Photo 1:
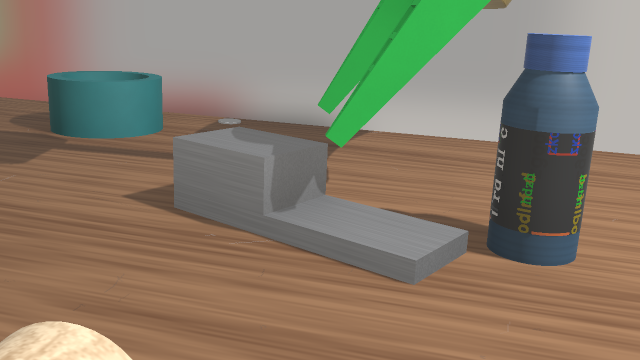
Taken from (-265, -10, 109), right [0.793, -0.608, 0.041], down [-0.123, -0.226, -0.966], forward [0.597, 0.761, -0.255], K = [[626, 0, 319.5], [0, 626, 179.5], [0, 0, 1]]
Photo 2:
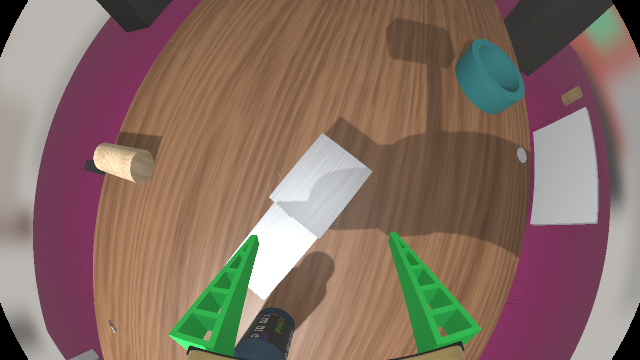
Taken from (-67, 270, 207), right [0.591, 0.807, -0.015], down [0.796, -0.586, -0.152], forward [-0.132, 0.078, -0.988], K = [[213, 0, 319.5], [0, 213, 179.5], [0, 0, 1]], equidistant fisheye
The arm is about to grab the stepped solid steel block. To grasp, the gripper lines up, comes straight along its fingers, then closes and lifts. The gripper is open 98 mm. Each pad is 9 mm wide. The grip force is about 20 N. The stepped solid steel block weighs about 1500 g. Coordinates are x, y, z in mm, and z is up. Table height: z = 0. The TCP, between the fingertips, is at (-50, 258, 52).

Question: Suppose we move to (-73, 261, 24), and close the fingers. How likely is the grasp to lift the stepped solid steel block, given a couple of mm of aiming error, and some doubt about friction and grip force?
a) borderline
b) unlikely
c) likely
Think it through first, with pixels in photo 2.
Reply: Open fingertips: (255, 212) and (367, 211)
Their height above the table: 24 mm
Way in: clear.
The fingers overlap it by 24 mm from their tips.
They meet a corner or a slope.
That's too steep for friction to hold.
Answer: b

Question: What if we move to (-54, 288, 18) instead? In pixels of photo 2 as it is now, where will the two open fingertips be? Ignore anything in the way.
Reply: (292, 212) and (399, 209)

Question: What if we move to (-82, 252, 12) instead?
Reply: (247, 210) and (350, 209)
